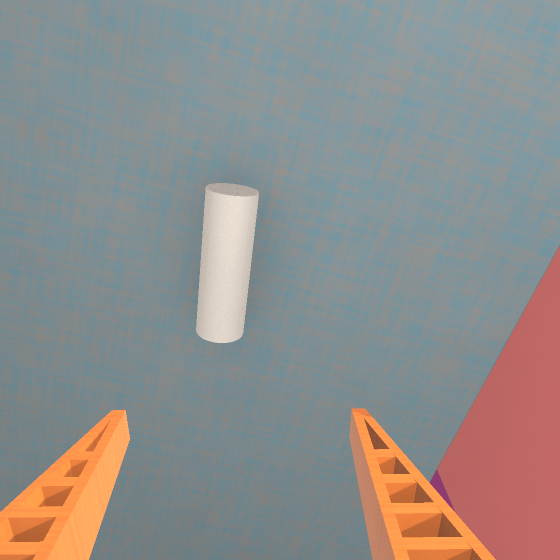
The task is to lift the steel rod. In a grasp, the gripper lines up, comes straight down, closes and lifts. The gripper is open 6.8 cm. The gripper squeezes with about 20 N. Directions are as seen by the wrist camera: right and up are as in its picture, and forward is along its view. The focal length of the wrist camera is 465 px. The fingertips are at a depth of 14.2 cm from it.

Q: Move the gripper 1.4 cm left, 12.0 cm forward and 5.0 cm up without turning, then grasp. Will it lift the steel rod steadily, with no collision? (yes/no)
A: yes
